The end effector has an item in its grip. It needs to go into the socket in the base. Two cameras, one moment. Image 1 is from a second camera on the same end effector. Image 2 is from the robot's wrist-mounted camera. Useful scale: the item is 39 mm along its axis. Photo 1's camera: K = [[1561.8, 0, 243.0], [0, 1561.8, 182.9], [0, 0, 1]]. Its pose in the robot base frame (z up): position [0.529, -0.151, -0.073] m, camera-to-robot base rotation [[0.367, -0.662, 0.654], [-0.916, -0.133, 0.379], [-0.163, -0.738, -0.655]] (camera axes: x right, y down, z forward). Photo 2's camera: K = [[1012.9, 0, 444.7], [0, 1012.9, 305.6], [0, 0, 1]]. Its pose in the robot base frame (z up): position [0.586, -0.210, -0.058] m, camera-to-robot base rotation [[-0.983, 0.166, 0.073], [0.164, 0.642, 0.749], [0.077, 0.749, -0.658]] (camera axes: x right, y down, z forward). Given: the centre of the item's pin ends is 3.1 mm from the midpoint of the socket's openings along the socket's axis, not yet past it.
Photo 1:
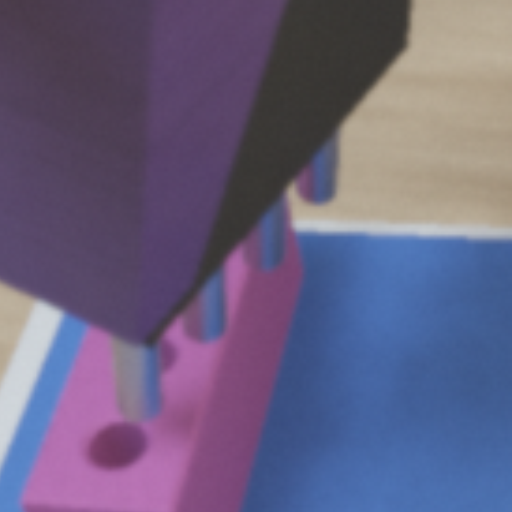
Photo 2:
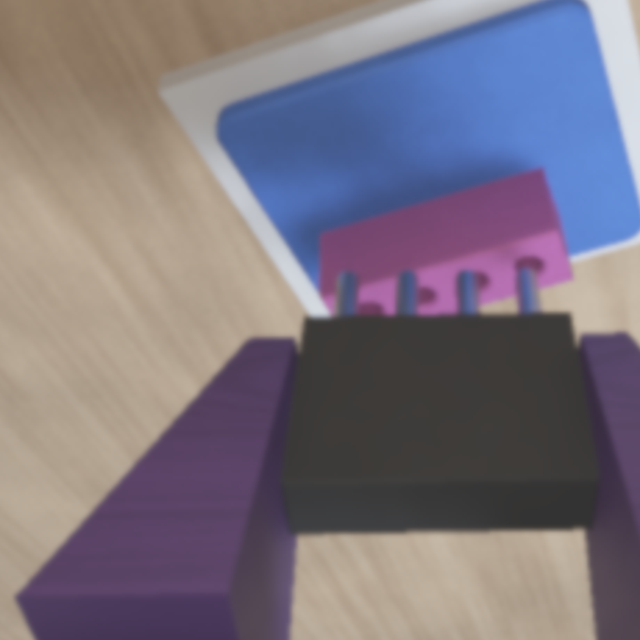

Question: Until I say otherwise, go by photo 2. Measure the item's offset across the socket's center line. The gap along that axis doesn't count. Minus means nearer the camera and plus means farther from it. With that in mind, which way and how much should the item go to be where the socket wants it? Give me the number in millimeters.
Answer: +6.1 mm
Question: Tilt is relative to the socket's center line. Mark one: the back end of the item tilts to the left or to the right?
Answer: left
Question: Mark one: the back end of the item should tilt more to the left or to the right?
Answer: right
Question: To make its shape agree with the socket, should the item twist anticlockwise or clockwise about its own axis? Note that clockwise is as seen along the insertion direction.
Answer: anticlockwise
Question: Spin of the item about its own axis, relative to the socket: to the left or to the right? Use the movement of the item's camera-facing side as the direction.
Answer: right
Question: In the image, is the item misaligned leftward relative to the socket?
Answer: Yes
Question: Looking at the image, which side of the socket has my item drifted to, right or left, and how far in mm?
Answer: Left, 1.2 mm
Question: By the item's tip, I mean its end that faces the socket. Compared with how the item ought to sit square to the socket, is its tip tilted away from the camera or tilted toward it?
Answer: Away from the camera
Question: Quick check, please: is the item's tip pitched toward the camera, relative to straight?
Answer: No
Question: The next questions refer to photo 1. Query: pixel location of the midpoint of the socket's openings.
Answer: (161, 312)
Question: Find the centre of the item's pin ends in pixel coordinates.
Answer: (234, 290)
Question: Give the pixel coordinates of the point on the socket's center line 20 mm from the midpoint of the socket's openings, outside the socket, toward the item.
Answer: (101, 102)
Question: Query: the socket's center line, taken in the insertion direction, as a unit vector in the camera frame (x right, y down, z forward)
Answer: [0.16, 0.74, 0.65]
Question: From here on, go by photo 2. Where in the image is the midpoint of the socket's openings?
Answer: (447, 290)
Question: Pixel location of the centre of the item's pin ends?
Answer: (437, 278)
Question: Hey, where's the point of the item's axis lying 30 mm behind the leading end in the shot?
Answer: (439, 443)
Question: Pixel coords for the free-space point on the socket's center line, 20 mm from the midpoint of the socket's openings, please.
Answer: (459, 405)
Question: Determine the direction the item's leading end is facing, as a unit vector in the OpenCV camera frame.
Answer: [-0.02, -0.64, 0.77]
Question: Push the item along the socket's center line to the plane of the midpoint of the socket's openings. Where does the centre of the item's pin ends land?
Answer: (435, 262)
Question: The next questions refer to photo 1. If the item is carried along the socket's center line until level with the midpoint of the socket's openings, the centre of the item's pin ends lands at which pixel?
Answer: (241, 319)
